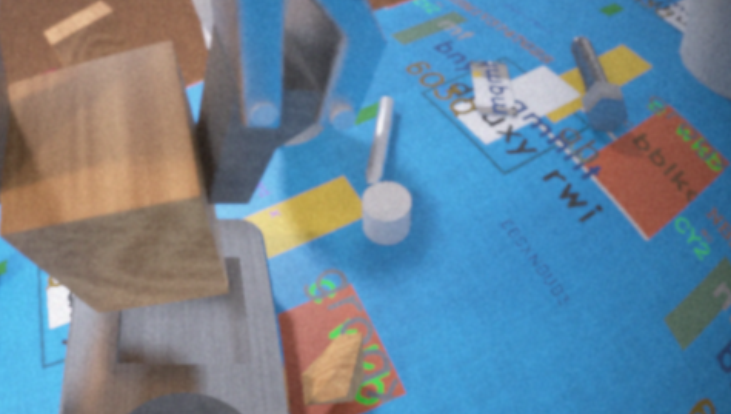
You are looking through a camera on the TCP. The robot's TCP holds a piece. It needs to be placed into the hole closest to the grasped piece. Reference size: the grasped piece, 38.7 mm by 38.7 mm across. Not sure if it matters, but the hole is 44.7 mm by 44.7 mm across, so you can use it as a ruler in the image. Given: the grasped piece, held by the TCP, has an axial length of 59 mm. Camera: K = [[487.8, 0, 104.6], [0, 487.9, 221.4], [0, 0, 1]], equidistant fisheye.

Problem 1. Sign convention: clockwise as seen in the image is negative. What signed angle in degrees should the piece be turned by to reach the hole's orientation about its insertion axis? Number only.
-4
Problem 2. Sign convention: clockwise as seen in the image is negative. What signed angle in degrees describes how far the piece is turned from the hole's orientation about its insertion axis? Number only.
4
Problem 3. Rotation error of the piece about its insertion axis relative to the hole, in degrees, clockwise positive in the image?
-4
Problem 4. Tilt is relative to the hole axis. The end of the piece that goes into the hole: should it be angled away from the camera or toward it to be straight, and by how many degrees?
Toward the camera, 18°
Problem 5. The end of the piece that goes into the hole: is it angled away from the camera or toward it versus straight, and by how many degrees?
Away from the camera, 18°
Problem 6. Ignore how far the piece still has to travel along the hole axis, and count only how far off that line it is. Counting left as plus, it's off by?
10.7 mm
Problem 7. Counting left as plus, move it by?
-10.7 mm
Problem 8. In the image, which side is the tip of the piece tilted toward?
Right
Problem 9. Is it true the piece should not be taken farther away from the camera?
Yes
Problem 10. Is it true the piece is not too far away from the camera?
No
